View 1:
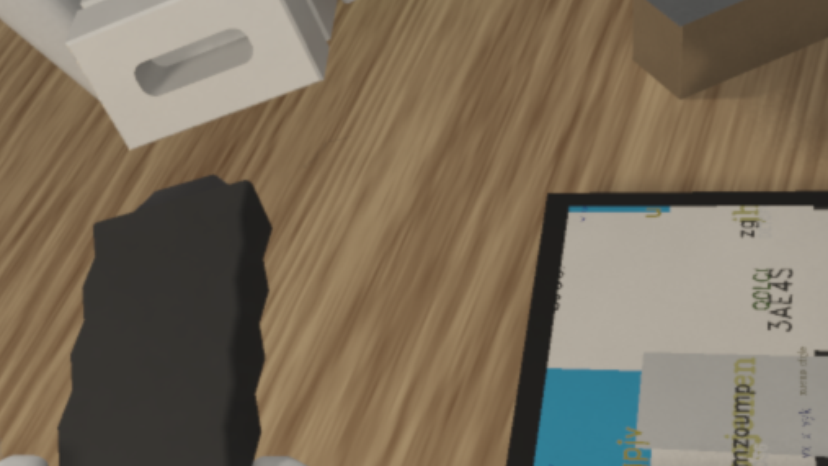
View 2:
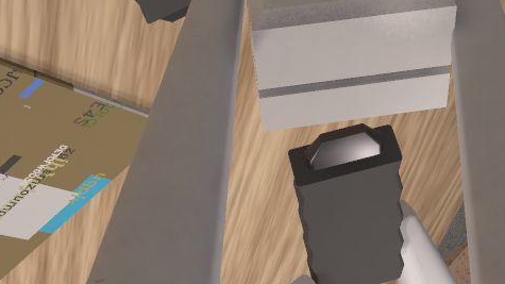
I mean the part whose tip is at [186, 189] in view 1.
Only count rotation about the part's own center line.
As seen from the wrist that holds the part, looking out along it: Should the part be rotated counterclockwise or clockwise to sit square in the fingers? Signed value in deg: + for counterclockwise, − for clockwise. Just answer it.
-23
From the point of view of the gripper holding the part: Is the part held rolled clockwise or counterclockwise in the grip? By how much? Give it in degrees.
Counterclockwise, 23 degrees
